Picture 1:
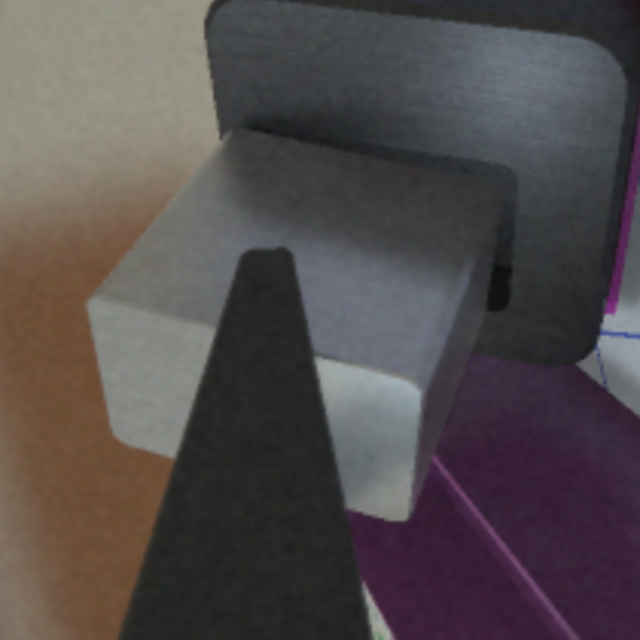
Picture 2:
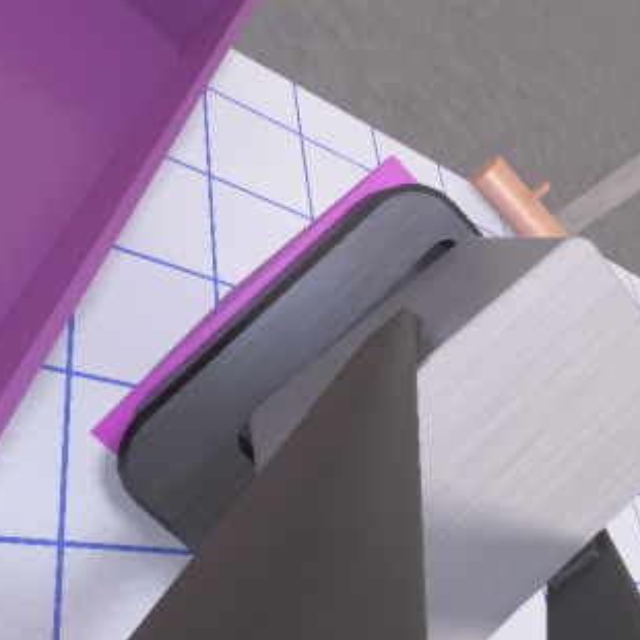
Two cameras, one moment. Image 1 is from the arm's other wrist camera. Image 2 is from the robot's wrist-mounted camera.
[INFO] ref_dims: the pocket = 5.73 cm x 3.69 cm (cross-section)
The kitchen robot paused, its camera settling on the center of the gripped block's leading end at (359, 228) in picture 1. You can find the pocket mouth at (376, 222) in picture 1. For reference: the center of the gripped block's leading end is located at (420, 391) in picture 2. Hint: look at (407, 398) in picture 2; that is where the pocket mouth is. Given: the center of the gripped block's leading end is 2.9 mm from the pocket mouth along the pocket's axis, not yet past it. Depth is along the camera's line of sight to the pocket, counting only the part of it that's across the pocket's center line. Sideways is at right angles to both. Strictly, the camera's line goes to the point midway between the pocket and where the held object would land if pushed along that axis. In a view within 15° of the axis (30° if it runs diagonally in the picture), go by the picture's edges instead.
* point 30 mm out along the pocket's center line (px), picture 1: (326, 315)
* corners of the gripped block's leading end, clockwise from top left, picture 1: (228, 125), (502, 187), (481, 323), (237, 262)
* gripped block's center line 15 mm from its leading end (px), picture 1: (334, 272)
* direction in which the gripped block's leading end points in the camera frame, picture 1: [0.29, -0.63, 0.73]
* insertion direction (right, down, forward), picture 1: [0.28, -0.63, 0.73]
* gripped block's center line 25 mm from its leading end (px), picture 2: (452, 416)
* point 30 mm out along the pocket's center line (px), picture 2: (443, 431)
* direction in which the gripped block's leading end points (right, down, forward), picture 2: [-0.32, -0.06, 0.94]
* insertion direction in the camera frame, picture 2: [-0.32, -0.06, 0.95]
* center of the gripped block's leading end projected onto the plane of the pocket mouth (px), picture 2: (417, 388)
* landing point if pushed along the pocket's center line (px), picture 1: (363, 219)

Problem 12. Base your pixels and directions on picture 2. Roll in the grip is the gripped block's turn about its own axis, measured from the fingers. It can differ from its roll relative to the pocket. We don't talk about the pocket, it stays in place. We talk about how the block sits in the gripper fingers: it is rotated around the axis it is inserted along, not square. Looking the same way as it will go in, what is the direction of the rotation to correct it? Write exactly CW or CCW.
CCW

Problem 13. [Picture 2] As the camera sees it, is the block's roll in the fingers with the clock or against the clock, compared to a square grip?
with the clock

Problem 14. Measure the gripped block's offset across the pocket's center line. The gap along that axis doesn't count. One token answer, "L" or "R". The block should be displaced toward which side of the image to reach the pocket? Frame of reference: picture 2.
L

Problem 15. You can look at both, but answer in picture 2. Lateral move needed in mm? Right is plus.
-2.0 mm

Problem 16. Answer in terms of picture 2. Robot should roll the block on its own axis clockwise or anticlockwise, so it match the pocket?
anticlockwise

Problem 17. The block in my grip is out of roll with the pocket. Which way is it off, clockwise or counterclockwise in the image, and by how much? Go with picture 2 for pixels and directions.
Clockwise, by 4°.

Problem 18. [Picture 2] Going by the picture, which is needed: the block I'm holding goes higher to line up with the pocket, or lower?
lower

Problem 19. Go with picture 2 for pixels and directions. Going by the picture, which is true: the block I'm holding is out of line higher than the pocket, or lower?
higher
